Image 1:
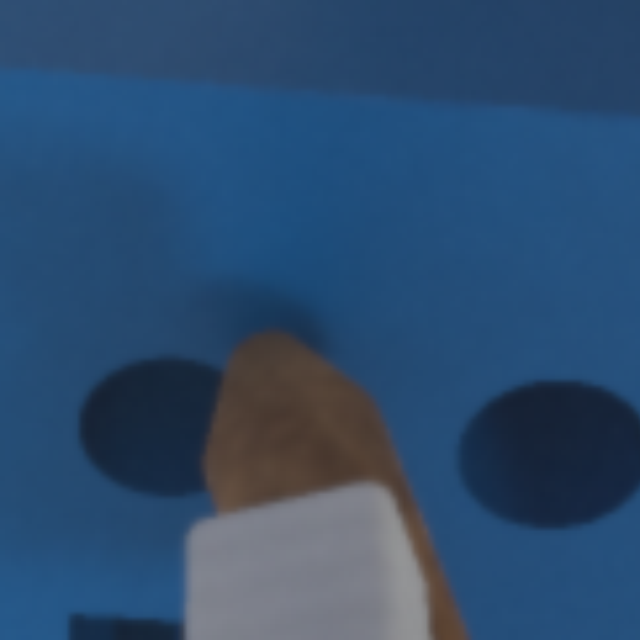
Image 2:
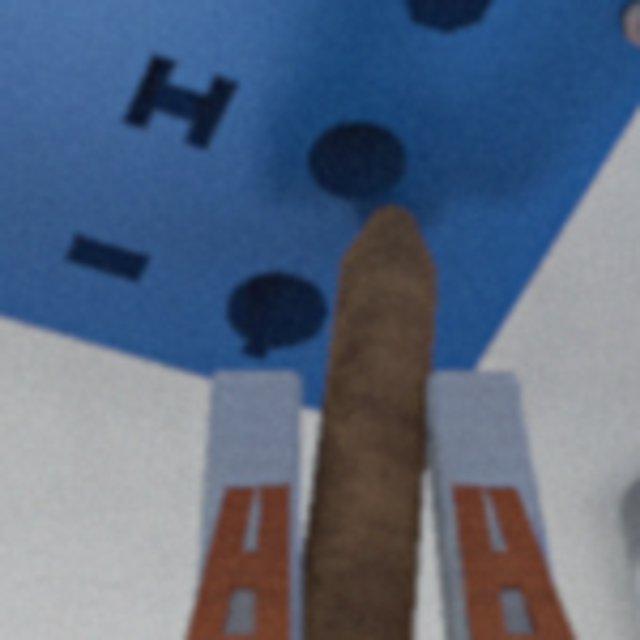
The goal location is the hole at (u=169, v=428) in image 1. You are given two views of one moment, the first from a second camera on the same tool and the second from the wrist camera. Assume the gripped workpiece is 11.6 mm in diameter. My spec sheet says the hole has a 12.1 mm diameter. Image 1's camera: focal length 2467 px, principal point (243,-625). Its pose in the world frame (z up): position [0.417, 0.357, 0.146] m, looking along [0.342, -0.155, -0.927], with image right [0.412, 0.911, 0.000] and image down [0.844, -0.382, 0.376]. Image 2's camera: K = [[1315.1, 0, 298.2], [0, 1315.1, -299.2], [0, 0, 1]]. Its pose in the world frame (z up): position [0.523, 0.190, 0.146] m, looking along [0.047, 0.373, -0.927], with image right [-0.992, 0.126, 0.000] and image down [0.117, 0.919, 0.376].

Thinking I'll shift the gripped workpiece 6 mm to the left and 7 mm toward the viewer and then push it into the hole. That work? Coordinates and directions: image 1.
Not yet. That move goes the wrong way. Swing the gripped workpiece's tail end 15° to the left and 4° toward the viewer, pivoting on its tip. Move the gripped workpiece 6 mm to the left and 7 mm away from the viewer. Then slide it straight in.
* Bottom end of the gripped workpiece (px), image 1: (263,359)
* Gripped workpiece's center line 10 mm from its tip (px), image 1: (307,484)
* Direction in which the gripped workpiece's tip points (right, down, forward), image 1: [-0.26, -0.43, 0.87]
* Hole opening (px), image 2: (357,161)
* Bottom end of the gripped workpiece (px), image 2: (393,217)
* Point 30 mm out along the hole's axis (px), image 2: (370,373)
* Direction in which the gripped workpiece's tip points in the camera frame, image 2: [0.14, -0.58, 0.80]
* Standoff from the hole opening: 1 mm
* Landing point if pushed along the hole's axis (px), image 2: (393,212)
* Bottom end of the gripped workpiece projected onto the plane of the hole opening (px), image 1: (263,350)
